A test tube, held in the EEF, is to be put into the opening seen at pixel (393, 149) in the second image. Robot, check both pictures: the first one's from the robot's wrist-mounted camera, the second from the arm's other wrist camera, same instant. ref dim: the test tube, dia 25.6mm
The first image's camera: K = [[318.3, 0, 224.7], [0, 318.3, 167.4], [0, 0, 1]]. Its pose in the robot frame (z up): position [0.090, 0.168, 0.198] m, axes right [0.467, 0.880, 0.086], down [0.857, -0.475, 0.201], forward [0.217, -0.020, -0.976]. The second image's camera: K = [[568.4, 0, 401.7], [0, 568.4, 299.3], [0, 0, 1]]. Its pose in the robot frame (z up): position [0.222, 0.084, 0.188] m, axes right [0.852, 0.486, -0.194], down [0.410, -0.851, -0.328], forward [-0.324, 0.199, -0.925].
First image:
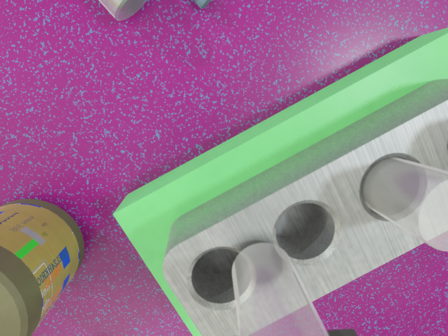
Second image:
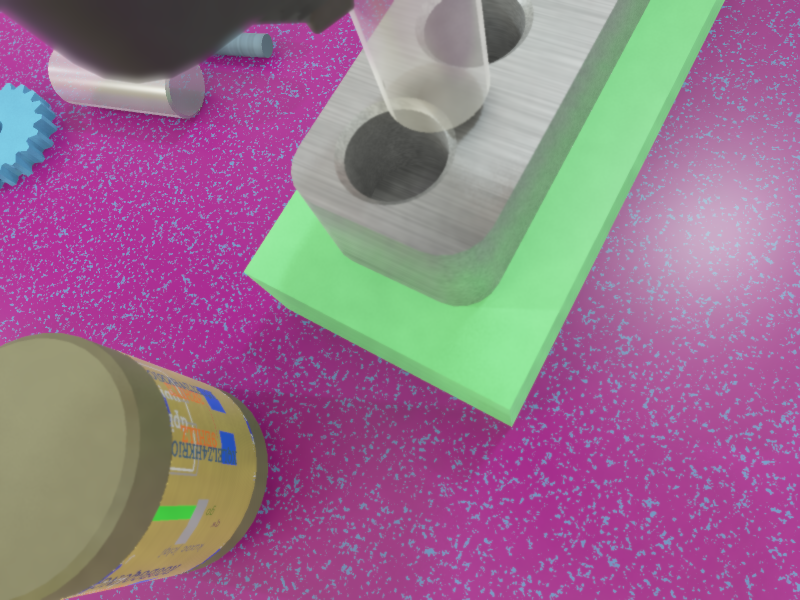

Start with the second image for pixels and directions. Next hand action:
Move the test tube 13.9 mm to the left and 10.9 mm nearer to the camera. Then slide it straight in.
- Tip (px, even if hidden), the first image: (261, 269)
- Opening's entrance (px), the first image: (221, 279)
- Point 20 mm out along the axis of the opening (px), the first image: (225, 308)
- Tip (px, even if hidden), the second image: (437, 88)
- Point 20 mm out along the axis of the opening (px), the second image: (374, 95)
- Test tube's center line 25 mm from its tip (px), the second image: (416, 8)
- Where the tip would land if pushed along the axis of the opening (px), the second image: (438, 97)
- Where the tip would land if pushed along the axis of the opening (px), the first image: (260, 265)
